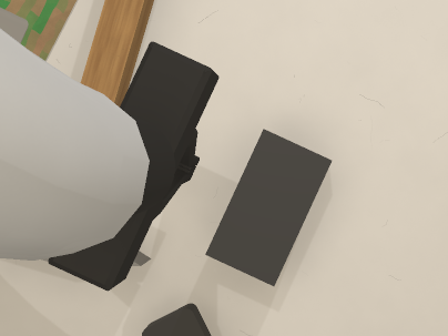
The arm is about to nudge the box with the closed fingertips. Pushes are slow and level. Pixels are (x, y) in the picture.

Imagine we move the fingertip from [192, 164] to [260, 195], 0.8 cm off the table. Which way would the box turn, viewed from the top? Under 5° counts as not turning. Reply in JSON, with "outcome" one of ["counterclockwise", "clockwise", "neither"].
{"outcome": "neither"}
